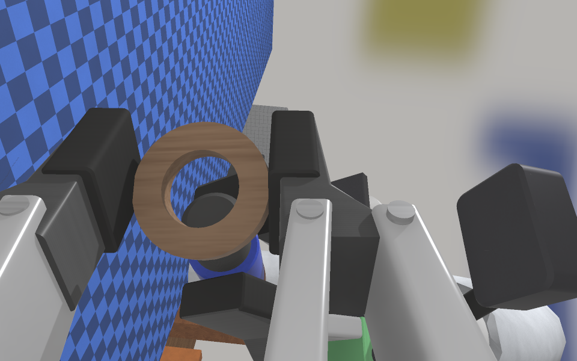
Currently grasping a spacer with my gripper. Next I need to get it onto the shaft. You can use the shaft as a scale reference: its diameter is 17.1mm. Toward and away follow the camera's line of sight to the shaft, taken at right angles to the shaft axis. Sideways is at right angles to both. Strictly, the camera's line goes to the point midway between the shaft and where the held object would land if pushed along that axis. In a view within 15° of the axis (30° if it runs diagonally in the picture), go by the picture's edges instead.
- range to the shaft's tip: 11.4 cm
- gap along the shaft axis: 4.9 mm
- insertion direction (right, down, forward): [0.01, 0.49, 0.87]
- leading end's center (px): (206, 192)
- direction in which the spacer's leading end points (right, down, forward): [0.09, 0.23, 0.97]
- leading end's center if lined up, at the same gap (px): (209, 210)
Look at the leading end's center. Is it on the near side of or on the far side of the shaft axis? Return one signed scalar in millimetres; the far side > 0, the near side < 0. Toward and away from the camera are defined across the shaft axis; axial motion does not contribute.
4.9
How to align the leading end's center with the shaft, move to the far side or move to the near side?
near side
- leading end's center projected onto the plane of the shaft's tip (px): (210, 201)
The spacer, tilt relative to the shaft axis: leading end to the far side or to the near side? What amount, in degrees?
far side, 13°
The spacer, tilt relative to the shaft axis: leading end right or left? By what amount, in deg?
right, 11°
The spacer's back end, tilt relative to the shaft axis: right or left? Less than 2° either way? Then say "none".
left
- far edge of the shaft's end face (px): (204, 197)
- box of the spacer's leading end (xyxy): [142, 130, 272, 259]
